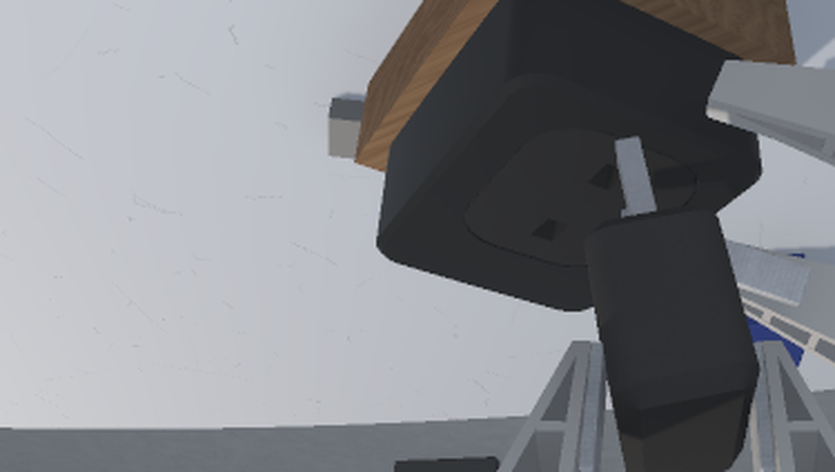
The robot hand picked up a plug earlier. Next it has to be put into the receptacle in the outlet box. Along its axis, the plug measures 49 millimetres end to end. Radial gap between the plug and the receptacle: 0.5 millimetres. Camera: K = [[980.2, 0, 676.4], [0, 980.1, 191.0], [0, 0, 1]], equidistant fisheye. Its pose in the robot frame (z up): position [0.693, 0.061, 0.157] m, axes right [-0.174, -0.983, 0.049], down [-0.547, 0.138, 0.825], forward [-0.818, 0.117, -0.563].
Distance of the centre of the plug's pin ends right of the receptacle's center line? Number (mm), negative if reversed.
9.7
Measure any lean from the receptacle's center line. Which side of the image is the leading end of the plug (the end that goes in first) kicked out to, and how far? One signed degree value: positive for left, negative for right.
9.6°
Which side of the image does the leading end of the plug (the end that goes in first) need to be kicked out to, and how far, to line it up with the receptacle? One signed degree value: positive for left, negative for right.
-9.6°
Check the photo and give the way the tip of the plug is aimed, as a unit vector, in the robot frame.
[0.06, 0.16, -0.99]
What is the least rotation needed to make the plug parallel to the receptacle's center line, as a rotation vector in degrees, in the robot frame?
[-9, 3, 0]
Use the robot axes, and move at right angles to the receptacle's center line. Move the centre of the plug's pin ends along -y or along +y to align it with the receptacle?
+y
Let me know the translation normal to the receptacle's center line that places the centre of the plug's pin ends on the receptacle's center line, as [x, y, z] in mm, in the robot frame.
[-14.2, 13.4, 0.0]
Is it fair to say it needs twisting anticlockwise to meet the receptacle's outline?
No
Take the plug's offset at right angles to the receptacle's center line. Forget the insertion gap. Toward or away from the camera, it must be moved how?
Away from the camera
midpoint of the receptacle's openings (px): [577, 204]
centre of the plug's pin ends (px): [629, 183]
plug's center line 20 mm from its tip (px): [652, 281]
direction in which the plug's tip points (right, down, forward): [-0.21, -0.82, 0.52]
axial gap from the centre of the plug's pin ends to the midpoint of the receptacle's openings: 6.7 mm
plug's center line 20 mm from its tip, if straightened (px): [632, 281]
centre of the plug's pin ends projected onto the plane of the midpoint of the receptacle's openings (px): [628, 152]
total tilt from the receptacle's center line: 9.6°
